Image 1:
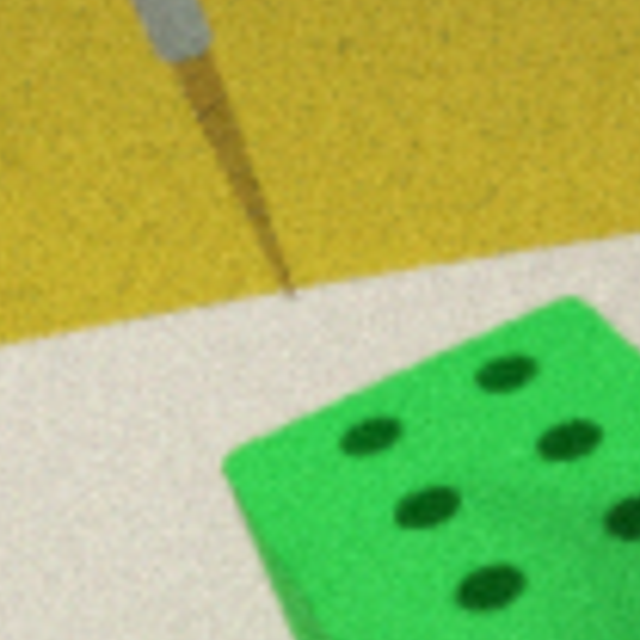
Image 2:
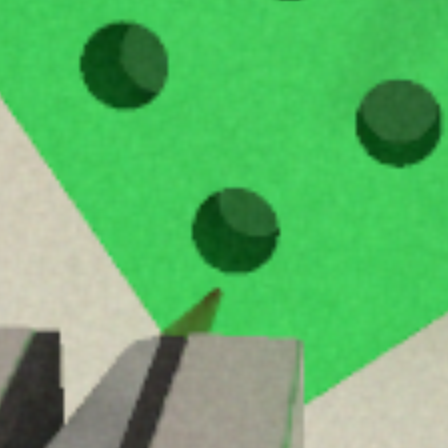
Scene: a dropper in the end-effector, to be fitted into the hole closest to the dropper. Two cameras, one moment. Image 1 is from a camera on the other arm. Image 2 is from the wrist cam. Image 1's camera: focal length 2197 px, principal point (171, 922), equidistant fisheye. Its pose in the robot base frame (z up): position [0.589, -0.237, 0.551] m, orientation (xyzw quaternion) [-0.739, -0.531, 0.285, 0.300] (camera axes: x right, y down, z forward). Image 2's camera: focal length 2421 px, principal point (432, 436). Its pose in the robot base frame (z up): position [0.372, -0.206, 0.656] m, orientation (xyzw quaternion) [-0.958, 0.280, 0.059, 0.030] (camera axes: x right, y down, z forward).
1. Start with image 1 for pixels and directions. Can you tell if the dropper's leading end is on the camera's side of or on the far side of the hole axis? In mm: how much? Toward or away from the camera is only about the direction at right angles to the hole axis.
Far side, 1.6 mm
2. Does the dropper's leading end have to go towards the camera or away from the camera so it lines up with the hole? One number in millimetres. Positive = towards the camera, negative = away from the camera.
1.6
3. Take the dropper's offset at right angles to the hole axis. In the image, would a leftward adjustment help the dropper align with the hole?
No
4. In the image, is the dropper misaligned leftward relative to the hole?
Yes
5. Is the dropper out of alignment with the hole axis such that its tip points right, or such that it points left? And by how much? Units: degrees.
Right, 2°
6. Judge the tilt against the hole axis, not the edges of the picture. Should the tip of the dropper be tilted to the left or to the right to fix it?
The tip should be tilted to the left.
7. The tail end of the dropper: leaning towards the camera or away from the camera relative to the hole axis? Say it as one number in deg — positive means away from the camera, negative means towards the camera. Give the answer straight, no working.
4
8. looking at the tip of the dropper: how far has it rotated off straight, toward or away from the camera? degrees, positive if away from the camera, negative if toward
-4°
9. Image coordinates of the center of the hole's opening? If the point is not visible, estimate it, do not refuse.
(371, 436)
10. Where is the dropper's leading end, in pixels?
(294, 301)
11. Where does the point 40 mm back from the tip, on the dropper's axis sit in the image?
(177, 29)
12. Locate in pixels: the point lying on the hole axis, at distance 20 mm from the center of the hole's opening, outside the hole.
(326, 314)
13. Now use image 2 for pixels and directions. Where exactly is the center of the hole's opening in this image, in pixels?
(235, 231)
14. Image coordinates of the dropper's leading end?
(217, 293)
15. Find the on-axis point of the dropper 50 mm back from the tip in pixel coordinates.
(132, 416)
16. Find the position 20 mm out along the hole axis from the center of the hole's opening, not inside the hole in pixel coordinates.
(221, 253)
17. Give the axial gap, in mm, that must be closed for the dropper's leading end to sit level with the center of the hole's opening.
22.6 mm
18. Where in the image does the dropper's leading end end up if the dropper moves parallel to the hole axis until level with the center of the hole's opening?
(233, 264)
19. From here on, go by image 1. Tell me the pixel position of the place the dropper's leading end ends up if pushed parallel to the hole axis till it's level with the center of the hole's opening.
(346, 438)
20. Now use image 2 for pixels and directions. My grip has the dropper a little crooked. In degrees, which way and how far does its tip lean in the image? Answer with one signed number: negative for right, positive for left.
-3°
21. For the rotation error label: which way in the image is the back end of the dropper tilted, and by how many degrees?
Left, 3°
